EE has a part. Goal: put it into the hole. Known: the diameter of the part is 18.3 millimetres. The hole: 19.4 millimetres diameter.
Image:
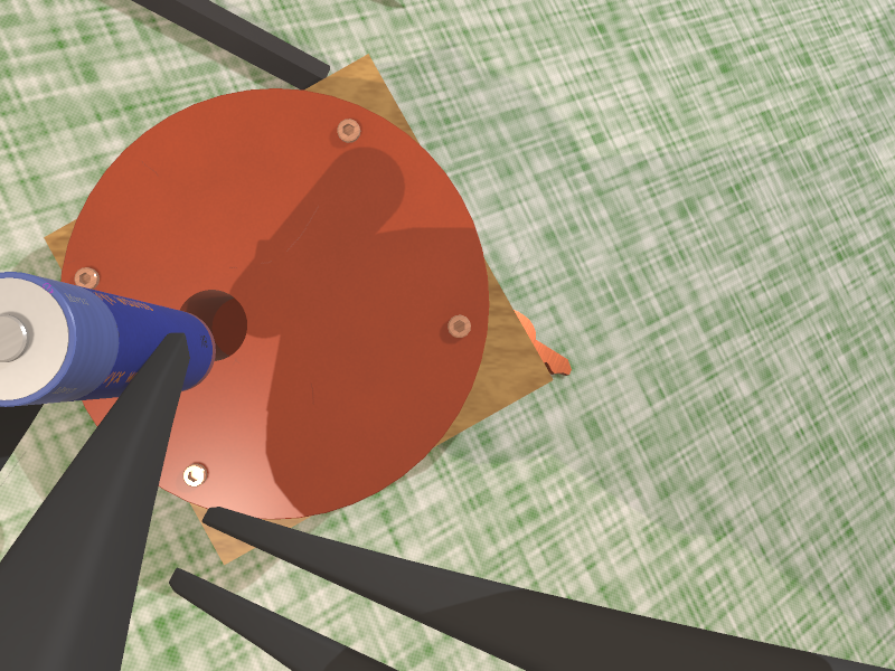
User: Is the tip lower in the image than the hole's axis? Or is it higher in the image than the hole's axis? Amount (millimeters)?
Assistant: lower, 6.5 mm

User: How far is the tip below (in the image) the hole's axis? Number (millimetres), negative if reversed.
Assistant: 6.5

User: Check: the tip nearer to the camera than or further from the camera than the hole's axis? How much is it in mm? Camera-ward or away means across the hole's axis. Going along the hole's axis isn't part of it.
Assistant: nearer, 2.7 mm

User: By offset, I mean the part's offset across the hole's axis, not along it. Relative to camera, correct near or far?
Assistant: Far

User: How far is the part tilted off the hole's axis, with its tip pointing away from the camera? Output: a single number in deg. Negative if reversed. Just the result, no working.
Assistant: 1.1

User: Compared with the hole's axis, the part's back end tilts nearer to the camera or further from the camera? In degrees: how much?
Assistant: nearer, 1.1°

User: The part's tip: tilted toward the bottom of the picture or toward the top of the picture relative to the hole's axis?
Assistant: down

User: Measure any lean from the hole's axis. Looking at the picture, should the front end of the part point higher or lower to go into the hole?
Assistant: higher

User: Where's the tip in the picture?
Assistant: (175, 351)

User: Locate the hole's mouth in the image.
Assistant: (211, 325)

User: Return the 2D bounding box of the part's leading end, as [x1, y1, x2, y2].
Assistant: [134, 311, 216, 392]

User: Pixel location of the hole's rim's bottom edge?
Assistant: (210, 361)

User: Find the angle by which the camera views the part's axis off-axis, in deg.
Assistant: 19.3°

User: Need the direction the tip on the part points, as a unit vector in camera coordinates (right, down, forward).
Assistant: [0.00, 0.06, 1.00]

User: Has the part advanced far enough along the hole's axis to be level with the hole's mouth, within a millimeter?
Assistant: no

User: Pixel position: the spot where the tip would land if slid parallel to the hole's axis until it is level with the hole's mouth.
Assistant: (220, 349)
